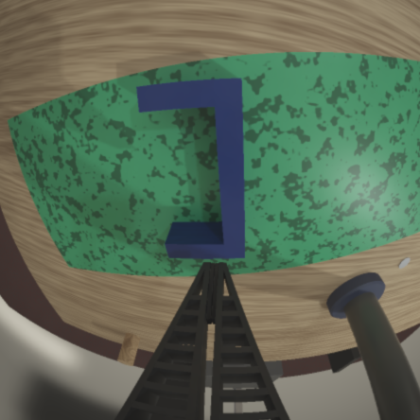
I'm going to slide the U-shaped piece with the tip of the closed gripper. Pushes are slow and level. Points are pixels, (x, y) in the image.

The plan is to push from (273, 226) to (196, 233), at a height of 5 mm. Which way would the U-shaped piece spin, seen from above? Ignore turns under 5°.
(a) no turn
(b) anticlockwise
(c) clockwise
c

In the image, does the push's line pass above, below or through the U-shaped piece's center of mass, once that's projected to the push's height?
Below it

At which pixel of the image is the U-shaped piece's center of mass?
(213, 176)

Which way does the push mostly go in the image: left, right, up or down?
left
